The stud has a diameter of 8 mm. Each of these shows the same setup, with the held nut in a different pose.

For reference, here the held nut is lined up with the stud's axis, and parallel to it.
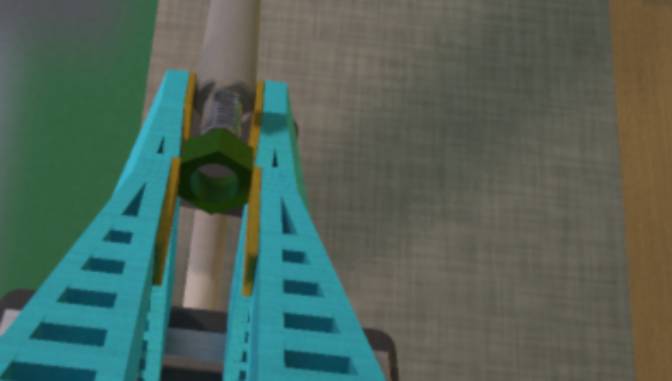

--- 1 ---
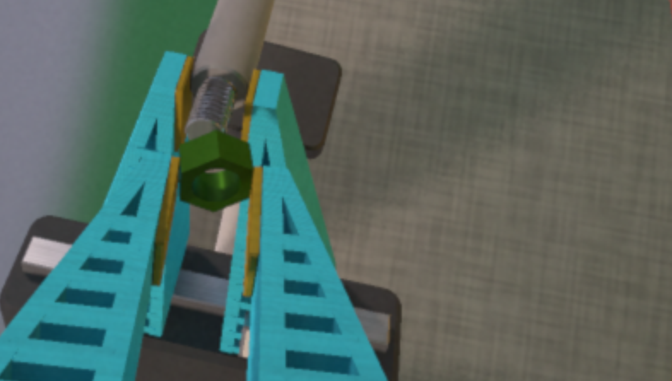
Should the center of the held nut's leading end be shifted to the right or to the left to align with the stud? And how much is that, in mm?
Left, 2.8 mm
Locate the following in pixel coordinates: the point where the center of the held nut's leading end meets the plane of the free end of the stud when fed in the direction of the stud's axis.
(220, 132)

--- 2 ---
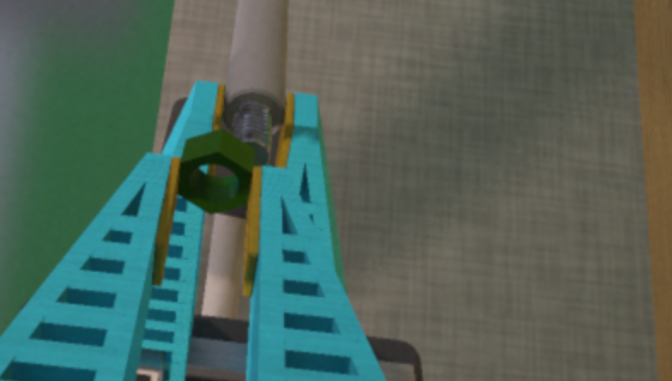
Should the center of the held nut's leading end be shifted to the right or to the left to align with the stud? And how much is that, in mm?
Right, 5.7 mm
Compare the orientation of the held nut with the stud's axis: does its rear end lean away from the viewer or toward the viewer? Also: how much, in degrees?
Away, 1 deg
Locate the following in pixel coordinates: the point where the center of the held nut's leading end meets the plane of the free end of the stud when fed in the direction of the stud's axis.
(220, 151)

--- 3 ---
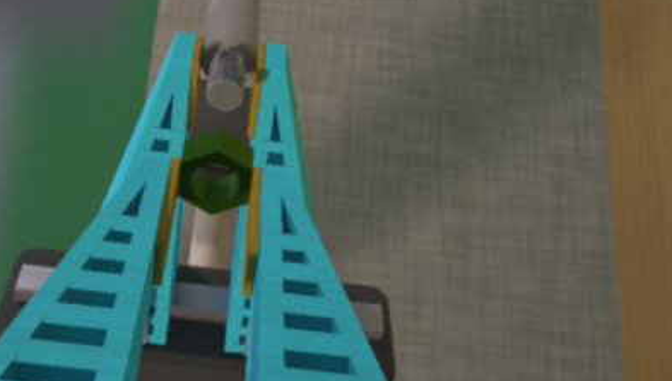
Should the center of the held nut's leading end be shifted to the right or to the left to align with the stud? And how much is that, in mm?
0.0 mm
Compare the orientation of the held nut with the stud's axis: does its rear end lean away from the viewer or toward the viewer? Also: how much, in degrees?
0 deg
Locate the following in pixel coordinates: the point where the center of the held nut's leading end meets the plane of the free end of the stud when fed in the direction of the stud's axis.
(224, 95)

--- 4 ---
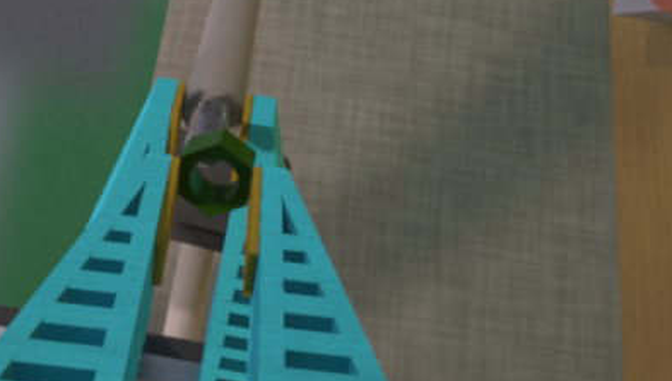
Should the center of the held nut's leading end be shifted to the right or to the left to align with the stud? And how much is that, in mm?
Left, 3.4 mm
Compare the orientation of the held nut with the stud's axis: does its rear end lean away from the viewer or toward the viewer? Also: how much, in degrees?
Toward, 7 deg
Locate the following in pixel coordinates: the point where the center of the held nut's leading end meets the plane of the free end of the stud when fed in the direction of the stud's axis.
(221, 154)

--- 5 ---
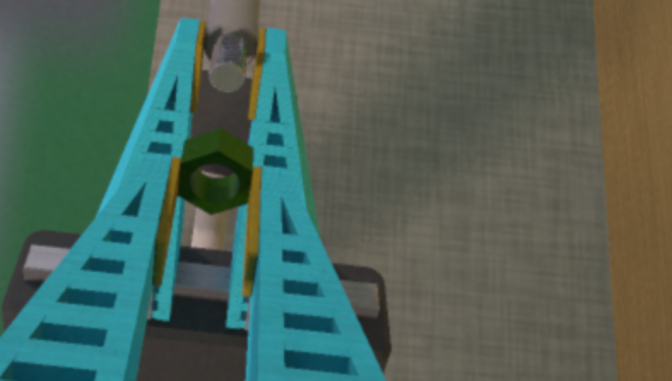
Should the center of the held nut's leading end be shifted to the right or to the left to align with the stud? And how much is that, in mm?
Left, 0.1 mm
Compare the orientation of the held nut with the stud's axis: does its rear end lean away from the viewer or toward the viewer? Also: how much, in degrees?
0 deg
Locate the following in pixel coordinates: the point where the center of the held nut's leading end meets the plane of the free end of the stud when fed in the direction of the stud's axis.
(227, 72)

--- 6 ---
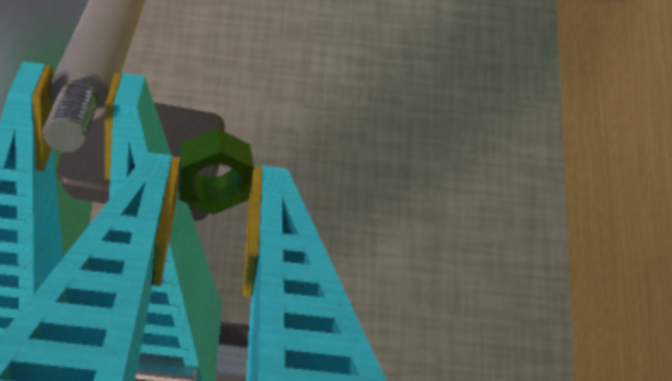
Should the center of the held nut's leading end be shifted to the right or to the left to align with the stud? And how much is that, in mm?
Left, 27.8 mm
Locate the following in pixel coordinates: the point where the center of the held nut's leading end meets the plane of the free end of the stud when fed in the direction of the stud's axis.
(214, 153)

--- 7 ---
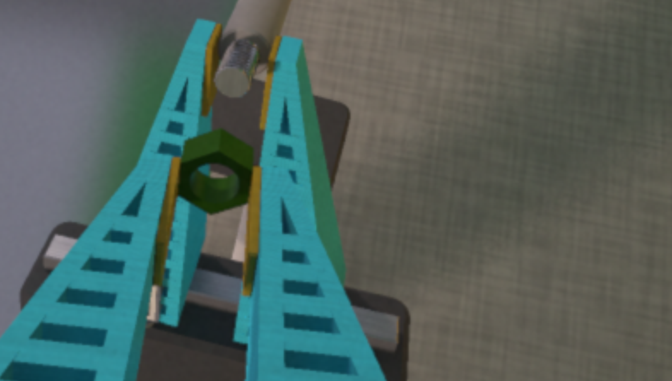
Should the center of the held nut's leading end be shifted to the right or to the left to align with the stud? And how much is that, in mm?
Left, 2.8 mm
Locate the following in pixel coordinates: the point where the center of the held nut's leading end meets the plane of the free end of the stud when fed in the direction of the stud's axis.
(245, 85)
